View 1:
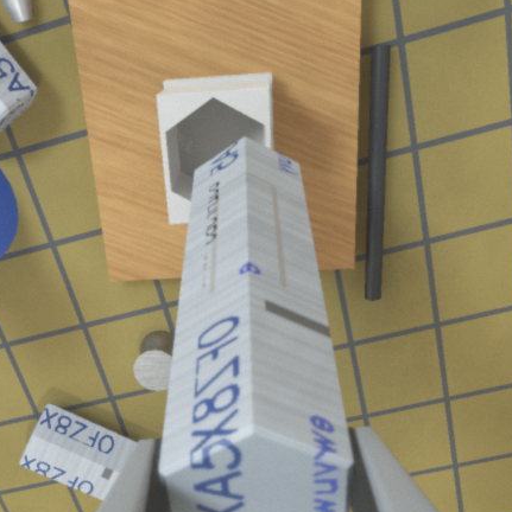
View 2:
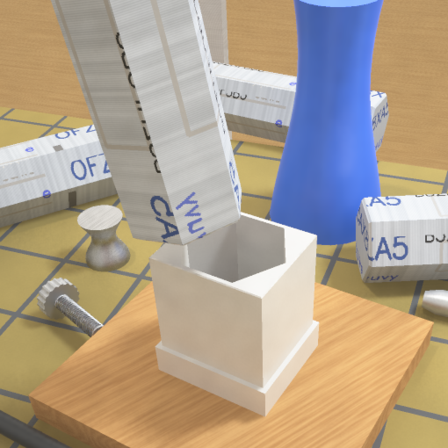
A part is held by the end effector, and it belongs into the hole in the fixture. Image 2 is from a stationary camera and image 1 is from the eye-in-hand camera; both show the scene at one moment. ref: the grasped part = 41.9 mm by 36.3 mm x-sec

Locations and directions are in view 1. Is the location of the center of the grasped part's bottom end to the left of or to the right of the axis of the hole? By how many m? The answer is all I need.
Right, 0.0117 m
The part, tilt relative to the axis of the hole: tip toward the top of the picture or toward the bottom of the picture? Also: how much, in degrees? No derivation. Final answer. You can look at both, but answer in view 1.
Up, 12 deg
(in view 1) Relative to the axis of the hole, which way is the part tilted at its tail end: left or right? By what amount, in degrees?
Right, 1 deg
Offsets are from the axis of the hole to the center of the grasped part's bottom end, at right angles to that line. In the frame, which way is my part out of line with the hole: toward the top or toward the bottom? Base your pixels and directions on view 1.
bottom
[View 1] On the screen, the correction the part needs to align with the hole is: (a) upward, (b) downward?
(a) upward
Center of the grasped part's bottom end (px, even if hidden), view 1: [248, 194]
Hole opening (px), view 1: [217, 159]
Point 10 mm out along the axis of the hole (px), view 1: [216, 163]
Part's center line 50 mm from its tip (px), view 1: [250, 260]
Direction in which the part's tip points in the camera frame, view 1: [0.02, -0.65, 0.76]
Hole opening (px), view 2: [234, 245]
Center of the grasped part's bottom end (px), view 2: [189, 216]
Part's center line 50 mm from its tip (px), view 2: [147, 70]
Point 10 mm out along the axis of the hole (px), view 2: [232, 222]
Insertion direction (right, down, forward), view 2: [0.04, 0.74, 0.67]
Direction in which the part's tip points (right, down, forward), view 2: [0.21, 0.79, 0.57]
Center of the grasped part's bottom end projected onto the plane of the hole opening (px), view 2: [193, 253]
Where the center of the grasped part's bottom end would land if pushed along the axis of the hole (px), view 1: [248, 185]
